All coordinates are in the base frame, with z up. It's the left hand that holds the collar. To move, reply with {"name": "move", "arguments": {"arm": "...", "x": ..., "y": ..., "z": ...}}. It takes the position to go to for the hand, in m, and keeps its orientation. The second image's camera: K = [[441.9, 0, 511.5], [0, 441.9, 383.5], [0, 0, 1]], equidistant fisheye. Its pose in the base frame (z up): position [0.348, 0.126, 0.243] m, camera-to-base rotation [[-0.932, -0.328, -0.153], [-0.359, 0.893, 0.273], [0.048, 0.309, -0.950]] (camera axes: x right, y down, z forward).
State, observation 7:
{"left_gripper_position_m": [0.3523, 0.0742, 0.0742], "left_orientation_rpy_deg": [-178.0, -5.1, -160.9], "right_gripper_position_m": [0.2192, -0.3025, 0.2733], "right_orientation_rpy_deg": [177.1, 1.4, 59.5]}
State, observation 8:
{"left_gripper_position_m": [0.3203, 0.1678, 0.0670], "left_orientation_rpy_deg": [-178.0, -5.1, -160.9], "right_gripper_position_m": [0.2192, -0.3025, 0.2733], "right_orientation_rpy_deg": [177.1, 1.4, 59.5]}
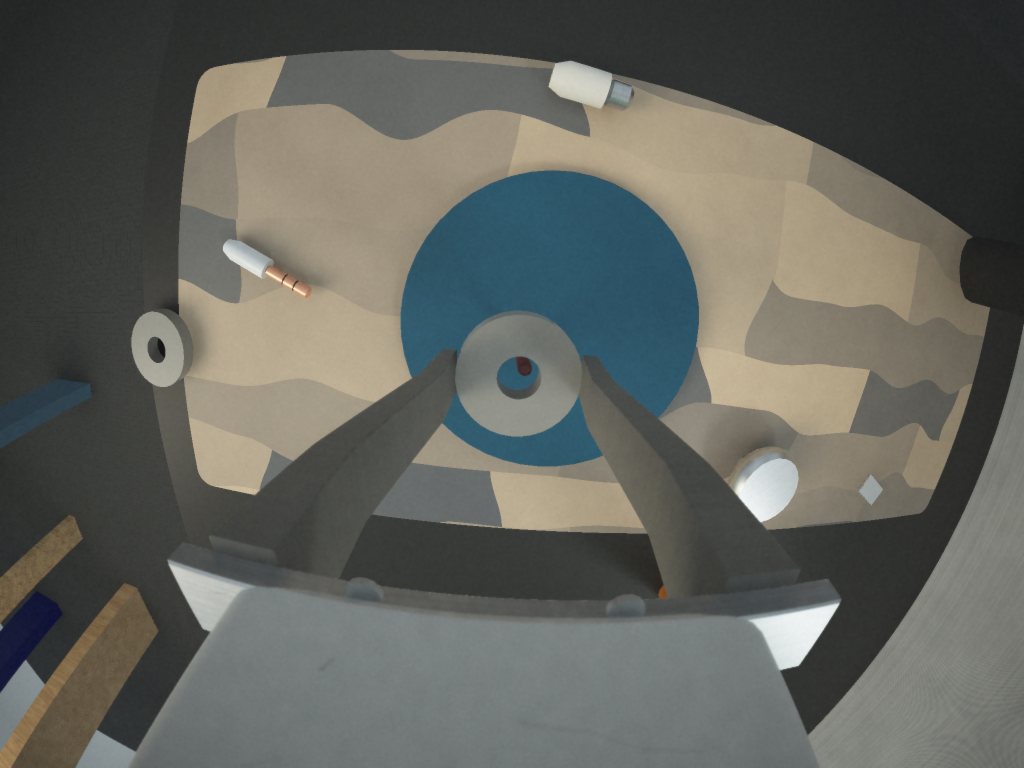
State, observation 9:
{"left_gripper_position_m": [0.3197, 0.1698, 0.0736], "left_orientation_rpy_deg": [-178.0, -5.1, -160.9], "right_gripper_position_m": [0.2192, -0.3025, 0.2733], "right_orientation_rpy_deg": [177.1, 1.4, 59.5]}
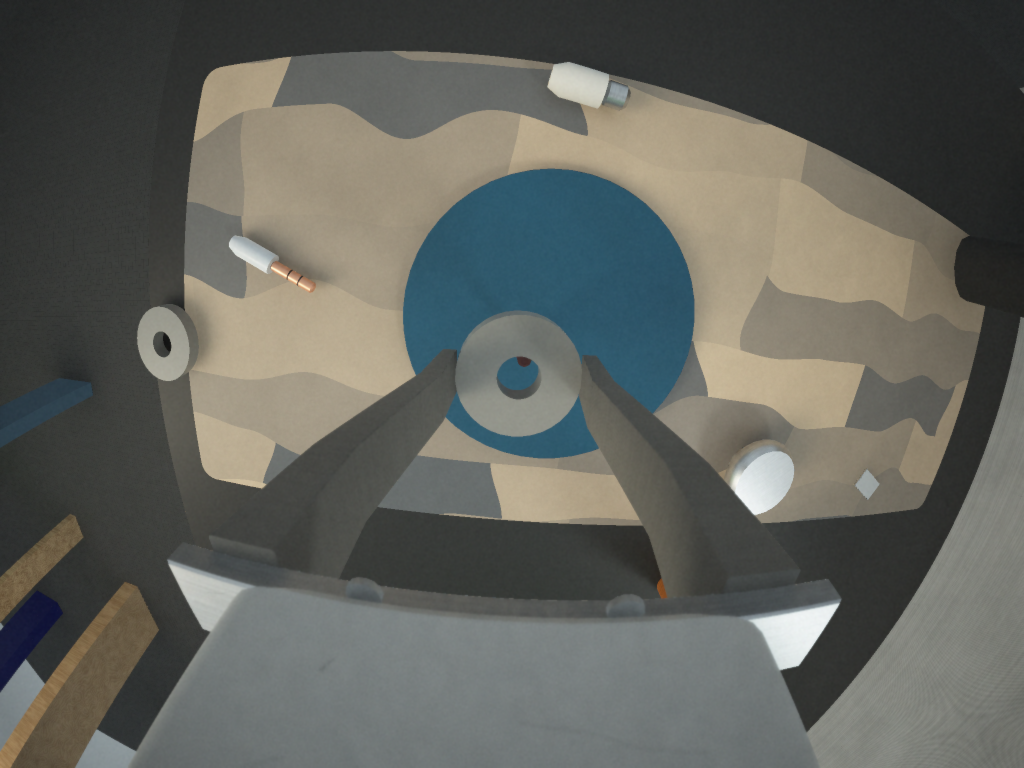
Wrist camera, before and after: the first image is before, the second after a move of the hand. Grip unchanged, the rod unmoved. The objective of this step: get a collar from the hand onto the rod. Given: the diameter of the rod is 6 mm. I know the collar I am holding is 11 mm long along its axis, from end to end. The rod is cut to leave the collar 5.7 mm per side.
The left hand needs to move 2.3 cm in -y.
{"name": "move", "arguments": {"arm": "left", "x": 0.3197, "y": 0.1468, "z": 0.0736}}

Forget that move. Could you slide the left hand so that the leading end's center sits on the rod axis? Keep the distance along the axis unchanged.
{"name": "move", "arguments": {"arm": "left", "x": 0.3172, "y": 0.1666, "z": 0.0736}}
